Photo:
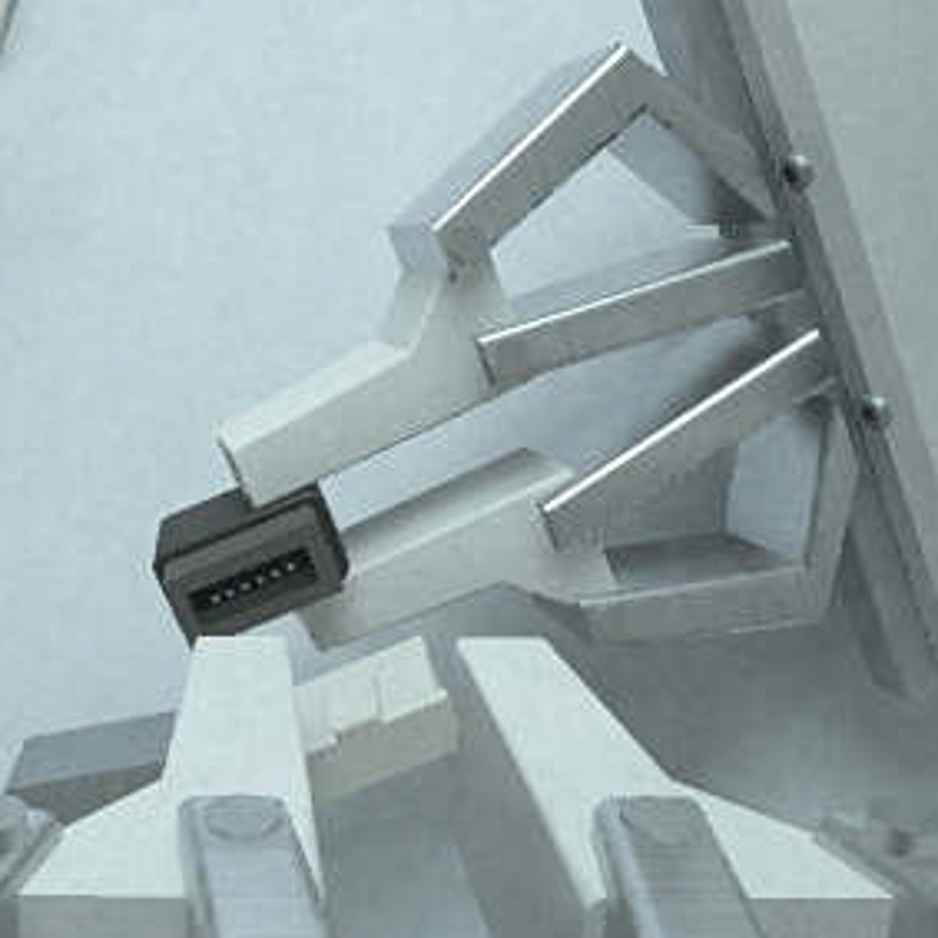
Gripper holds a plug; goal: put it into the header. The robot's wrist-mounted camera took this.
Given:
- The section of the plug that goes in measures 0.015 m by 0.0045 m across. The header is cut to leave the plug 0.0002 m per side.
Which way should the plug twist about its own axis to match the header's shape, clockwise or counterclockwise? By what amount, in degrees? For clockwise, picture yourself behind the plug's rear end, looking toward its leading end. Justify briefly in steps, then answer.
Across its leading end, its midline runs from (293, 708) to (429, 652)
Matched to the header, that would run from (292, 706) to (430, 654)
So it's rolled about 2° counterclockwise
=> 2 degrees clockwise
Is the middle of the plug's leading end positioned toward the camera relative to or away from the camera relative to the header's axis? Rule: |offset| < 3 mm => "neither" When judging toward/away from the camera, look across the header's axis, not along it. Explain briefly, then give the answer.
Leading end at (361, 680), header at (253, 587)
Gap along the axis ≈ 22.3 mm
Pushed straight in, it lands at (339, 603)
Its miss has a component of 31.2 px away from the camera
Scale that way ≈ 7.95 px/mm
Offset = 31.2 / 7.95 = 3.9 mm
=> Away
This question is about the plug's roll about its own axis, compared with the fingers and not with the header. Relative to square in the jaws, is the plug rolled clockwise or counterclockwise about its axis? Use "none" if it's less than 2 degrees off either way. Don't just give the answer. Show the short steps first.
Across its leading end, its midline runs from (293, 708) to (429, 652)
Square in the fingers, that would run from (287, 678) to (435, 682)
So it's rolled about 26° counterclockwise
=> Counterclockwise
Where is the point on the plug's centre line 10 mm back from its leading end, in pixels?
(368, 727)
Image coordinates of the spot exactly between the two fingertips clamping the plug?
(368, 729)
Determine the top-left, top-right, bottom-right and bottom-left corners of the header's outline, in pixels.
(186, 594), (304, 544), (320, 580), (202, 629)
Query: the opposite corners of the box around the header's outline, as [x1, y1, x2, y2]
[186, 544, 320, 629]
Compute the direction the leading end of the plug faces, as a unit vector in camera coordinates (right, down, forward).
[0.04, -0.23, 0.97]
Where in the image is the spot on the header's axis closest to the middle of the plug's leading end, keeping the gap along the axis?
(259, 662)
